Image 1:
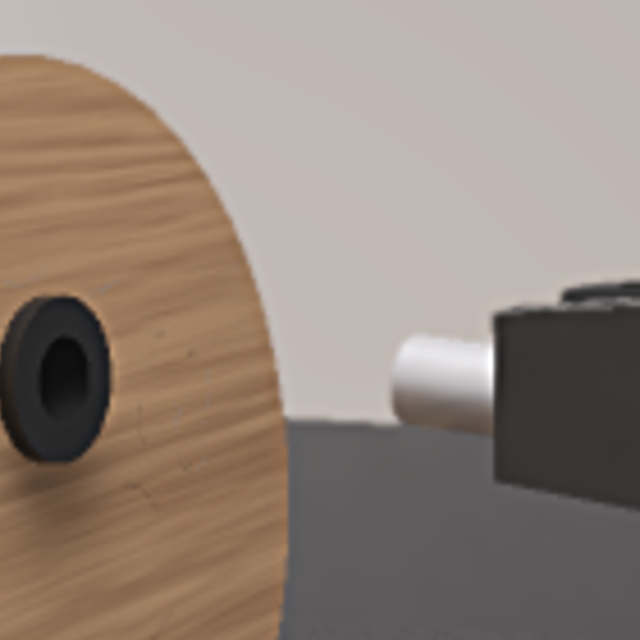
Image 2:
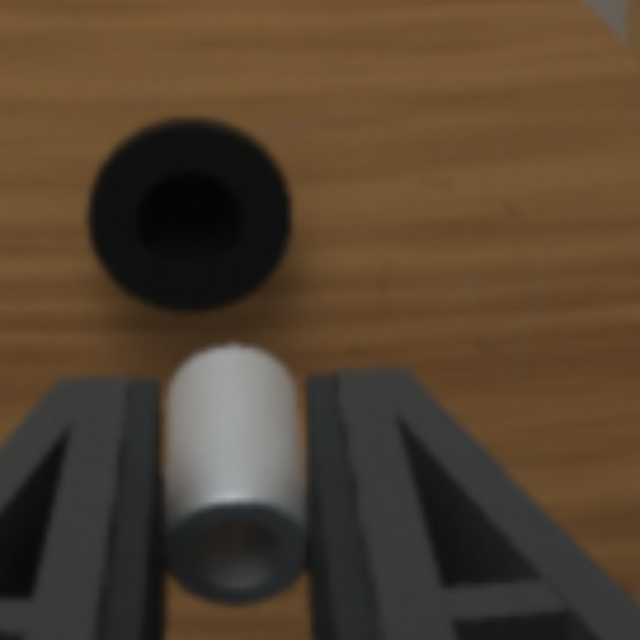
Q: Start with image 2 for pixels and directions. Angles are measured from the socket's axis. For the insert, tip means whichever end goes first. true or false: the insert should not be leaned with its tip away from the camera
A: false
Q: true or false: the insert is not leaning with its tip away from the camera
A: true
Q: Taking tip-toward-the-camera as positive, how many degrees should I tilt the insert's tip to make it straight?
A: -6 degrees
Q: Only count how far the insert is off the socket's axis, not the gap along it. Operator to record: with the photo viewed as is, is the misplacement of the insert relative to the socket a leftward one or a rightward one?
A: Rightward
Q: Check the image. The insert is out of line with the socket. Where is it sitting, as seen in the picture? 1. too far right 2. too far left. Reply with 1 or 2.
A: 1
